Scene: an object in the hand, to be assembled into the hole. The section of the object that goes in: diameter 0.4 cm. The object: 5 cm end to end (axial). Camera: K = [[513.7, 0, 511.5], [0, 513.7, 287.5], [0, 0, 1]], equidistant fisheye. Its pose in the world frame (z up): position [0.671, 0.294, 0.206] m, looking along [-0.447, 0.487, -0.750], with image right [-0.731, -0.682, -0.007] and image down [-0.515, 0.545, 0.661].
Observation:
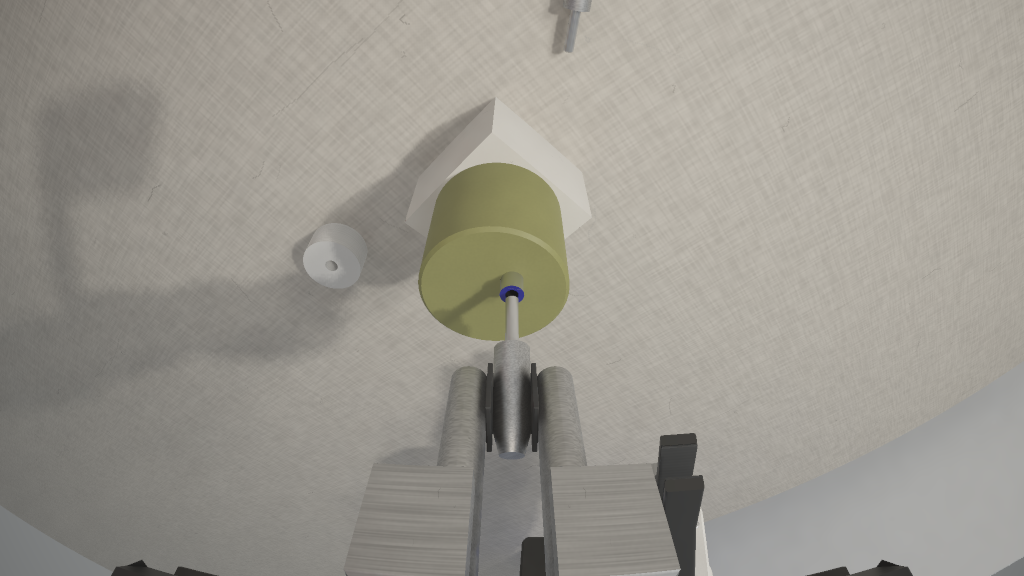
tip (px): [512, 298]
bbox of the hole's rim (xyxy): [505, 289, 518, 299]
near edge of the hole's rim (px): [512, 289]
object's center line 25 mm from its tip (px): [512, 370]
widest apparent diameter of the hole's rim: 13 px
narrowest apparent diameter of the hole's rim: 10 px
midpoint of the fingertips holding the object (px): [511, 384]
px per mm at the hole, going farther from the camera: 2.4
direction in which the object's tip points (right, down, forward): [0.00, -0.81, 0.59]
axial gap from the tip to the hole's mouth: 1.5 mm
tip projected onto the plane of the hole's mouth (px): [512, 294]
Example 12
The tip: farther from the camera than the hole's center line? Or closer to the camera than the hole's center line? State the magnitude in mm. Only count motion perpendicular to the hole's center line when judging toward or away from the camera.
0.1 mm closer
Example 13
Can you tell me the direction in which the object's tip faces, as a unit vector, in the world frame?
[0.15, -0.16, -0.98]
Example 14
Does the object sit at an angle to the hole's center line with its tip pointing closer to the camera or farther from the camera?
closer
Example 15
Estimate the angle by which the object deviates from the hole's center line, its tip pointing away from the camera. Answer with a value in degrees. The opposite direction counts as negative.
-13
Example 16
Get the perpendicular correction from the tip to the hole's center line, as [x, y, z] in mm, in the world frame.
[0.0, 0.1, 0.0]
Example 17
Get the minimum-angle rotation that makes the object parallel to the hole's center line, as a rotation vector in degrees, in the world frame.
[9, 9, 0]
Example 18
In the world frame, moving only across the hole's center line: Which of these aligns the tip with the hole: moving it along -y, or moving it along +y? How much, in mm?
0.1 mm +y
